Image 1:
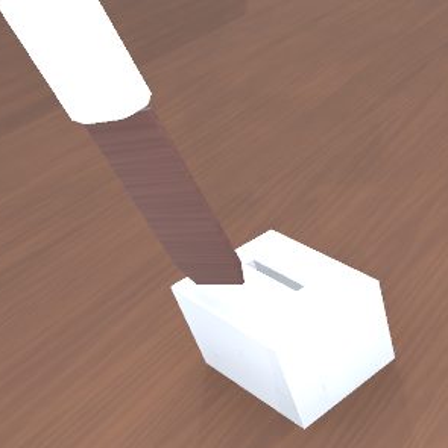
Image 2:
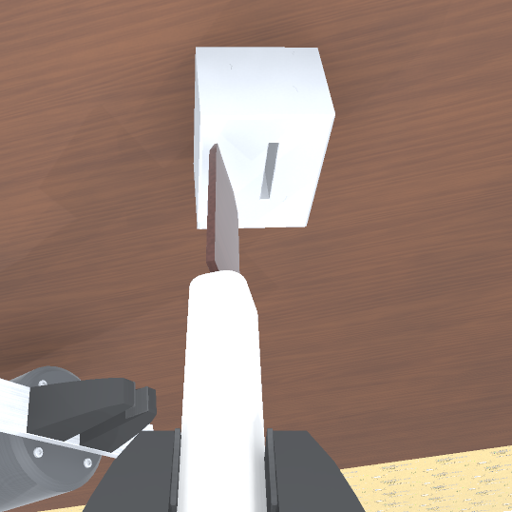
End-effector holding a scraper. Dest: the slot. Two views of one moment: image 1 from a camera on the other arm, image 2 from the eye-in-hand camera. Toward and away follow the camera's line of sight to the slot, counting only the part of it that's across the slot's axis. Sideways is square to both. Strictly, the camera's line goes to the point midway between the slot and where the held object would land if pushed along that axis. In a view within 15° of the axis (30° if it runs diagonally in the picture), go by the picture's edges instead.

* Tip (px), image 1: [219, 283]
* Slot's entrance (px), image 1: [274, 274]
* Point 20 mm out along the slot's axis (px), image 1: [256, 222]
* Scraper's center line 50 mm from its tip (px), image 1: [130, 137]
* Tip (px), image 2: [224, 169]
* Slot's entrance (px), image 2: [269, 173]
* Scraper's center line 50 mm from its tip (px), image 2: [224, 277]
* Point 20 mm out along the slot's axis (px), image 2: [276, 218]
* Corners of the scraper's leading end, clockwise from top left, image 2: [214, 144], [217, 143], [233, 192], [230, 193]
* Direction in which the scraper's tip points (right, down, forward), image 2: [0.00, -0.69, 0.73]
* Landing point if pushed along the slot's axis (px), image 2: [223, 161]
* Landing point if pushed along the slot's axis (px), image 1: [223, 292]
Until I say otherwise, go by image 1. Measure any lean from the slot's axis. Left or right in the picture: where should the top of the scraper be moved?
Right
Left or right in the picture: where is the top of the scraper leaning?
Left
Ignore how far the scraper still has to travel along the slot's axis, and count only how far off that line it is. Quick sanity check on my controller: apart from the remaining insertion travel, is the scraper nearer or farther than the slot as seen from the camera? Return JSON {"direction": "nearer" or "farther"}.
{"direction": "nearer"}
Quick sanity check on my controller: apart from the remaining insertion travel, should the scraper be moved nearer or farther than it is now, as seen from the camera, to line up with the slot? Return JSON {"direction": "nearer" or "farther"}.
{"direction": "farther"}
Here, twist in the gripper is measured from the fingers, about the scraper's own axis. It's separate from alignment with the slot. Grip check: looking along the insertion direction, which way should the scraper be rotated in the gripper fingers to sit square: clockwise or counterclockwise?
Clockwise
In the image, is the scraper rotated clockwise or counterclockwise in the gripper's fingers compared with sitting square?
counterclockwise
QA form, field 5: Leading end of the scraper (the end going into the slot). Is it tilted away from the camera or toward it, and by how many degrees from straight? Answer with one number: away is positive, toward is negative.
-7°
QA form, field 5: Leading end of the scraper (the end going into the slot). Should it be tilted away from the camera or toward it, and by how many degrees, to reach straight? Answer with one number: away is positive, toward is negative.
7°
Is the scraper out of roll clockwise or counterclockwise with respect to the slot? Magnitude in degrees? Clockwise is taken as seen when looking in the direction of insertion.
Counterclockwise, 18°
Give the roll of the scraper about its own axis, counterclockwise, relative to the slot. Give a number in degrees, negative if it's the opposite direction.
18
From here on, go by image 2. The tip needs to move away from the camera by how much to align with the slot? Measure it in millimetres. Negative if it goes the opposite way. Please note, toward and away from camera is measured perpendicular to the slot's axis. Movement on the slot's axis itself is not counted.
8.7
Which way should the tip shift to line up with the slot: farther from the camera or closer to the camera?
Farther
